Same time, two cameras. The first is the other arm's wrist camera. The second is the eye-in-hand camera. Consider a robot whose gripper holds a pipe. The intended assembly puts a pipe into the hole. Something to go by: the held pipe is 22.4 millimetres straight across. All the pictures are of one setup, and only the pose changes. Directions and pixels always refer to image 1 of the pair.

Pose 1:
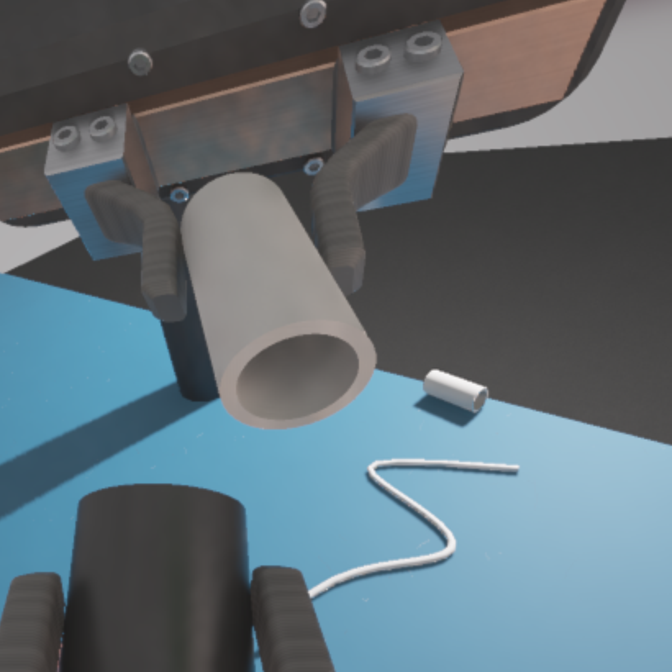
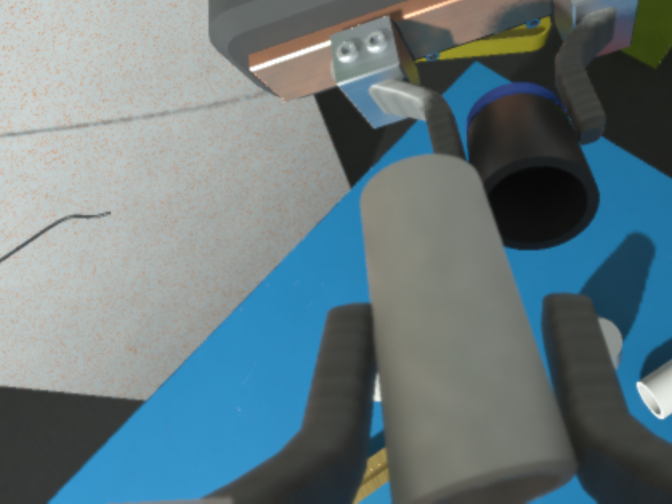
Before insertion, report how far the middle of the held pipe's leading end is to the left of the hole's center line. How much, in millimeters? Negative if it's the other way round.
-21.6
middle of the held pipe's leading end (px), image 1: (296, 380)
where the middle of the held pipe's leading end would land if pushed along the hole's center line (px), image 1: (308, 467)
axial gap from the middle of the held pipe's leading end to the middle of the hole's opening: 13.2 mm

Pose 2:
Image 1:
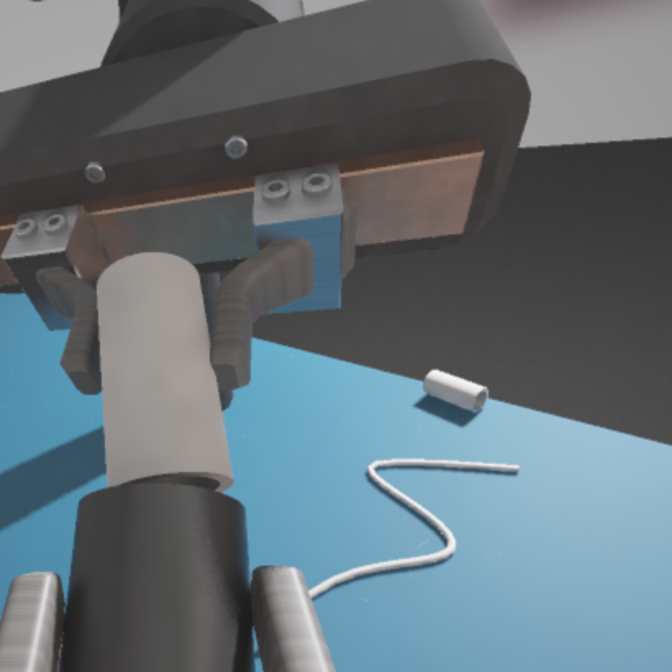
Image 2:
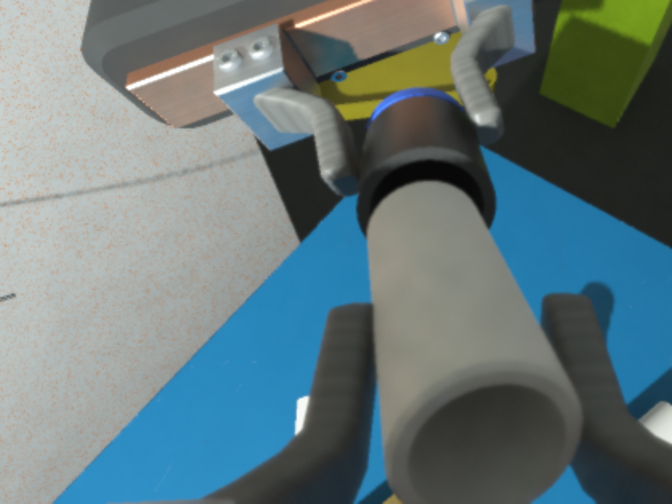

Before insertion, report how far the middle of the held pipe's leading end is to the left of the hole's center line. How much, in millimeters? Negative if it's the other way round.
-1.5
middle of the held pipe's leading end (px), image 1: (170, 490)
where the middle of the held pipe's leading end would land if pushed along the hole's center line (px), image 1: (170, 515)
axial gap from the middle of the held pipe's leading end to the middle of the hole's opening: 4.5 mm

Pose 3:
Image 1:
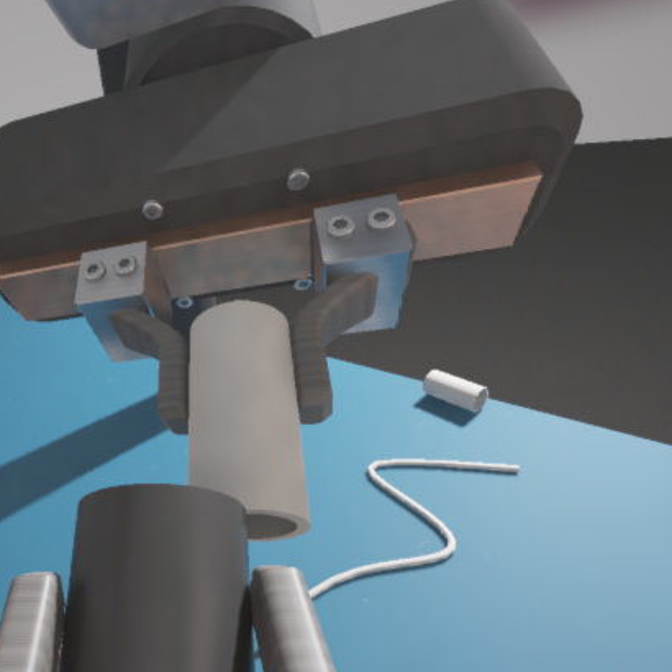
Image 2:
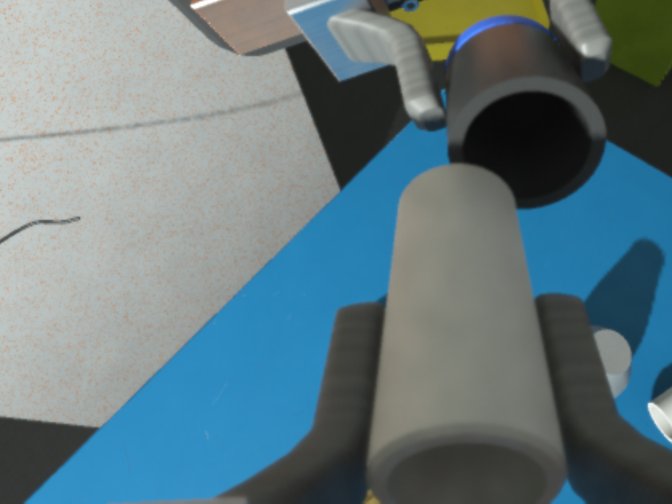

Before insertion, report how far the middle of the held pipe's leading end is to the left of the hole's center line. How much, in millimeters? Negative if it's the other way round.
-15.2
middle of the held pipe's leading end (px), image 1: (247, 527)
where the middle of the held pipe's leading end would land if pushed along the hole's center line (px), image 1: (248, 529)
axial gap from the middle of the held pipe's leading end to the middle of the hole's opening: 0.5 mm

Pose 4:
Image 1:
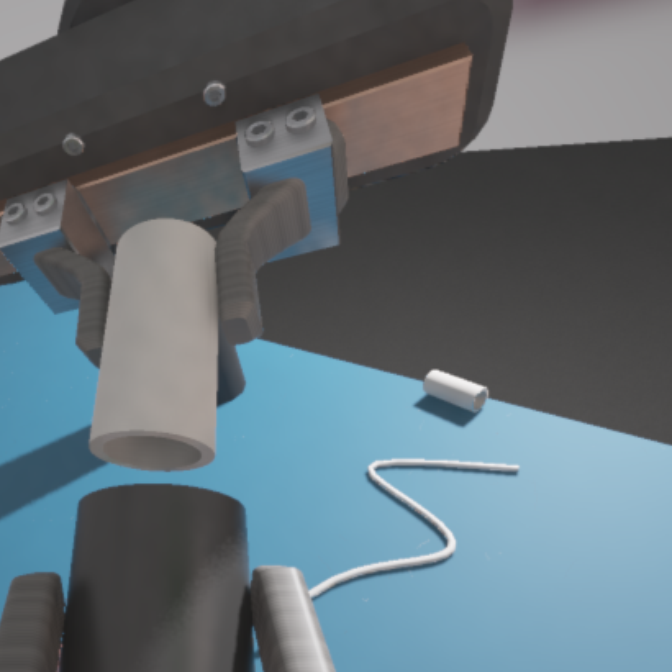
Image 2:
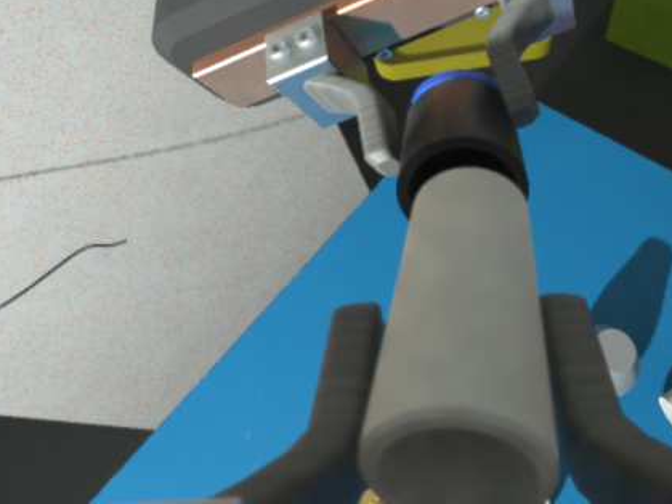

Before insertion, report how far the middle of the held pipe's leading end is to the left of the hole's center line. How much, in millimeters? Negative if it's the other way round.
2.0
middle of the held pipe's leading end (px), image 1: (151, 453)
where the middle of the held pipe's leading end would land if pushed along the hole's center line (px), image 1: (149, 508)
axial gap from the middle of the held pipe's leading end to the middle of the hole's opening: 9.9 mm
